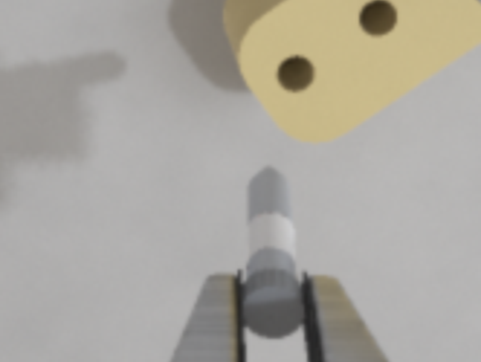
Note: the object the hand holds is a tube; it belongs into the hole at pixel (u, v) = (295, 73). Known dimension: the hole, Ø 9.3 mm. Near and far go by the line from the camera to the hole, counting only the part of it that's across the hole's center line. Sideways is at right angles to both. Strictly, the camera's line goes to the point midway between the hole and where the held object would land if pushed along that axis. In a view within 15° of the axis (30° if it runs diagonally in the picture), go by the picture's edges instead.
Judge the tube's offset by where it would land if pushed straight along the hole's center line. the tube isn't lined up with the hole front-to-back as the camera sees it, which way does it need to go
forward, toward the camera

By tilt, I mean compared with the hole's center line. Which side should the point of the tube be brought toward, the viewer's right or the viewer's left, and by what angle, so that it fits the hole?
The viewer's left, 9°

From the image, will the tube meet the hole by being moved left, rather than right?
No

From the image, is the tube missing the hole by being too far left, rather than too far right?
Yes

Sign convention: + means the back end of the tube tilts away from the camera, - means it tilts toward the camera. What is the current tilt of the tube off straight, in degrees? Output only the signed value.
+2
